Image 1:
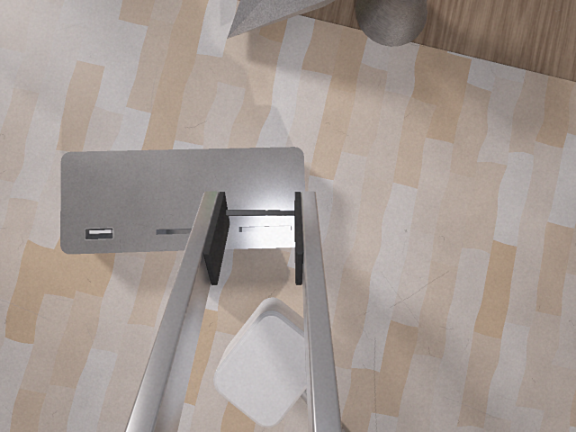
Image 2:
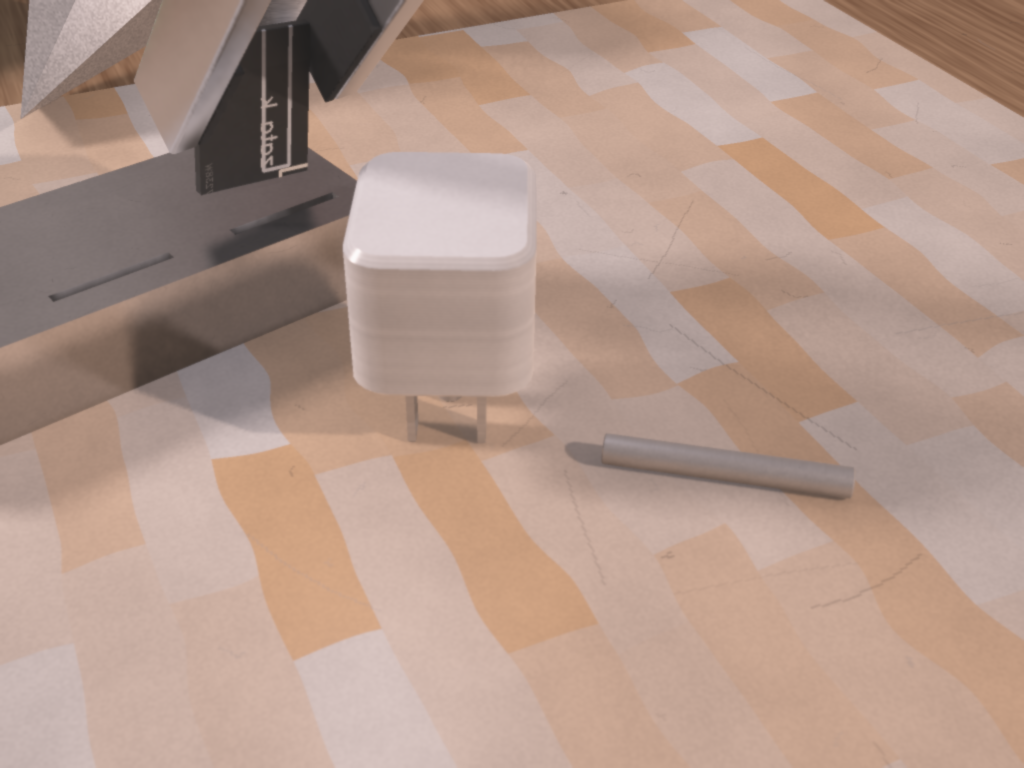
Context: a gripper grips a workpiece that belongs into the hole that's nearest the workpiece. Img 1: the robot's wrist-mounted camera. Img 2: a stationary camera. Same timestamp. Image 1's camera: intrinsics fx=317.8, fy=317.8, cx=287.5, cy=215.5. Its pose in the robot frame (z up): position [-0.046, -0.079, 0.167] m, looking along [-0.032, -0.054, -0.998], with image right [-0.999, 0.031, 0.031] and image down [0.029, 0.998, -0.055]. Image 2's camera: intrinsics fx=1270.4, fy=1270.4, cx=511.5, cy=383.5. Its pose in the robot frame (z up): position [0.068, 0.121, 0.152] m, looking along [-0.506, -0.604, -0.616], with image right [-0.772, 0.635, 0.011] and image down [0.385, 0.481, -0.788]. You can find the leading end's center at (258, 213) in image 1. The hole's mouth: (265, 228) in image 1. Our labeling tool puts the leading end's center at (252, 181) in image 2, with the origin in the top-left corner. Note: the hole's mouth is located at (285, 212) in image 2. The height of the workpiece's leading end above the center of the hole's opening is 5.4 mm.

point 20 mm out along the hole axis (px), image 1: (263, 227)
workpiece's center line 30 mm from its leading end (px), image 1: (260, 212)
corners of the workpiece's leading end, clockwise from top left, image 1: (230, 211), (284, 211), (284, 216), (230, 216)
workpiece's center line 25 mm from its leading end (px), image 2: (252, 64)
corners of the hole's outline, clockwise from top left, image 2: (229, 229), (332, 192), (338, 196), (235, 234)
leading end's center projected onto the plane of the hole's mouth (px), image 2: (255, 204)
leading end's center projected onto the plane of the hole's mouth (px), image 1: (258, 214)
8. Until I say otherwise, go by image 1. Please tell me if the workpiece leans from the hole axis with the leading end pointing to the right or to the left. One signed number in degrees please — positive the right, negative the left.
-5
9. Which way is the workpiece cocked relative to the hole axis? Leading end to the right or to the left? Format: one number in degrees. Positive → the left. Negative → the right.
5
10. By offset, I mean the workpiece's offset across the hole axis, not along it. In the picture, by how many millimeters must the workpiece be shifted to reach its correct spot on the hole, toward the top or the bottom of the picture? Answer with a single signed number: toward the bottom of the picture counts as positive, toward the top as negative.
+6.6 mm
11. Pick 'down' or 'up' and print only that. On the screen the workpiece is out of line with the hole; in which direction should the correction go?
down
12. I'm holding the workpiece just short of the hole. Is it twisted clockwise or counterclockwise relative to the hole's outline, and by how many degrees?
Clockwise, 2 degrees.
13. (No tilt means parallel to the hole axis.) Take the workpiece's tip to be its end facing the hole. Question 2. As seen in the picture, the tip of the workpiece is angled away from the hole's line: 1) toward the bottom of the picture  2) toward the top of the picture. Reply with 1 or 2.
2
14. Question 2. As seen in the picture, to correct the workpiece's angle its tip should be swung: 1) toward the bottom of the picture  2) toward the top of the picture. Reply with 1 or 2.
1
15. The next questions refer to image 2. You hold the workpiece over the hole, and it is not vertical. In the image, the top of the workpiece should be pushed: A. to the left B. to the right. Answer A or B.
A
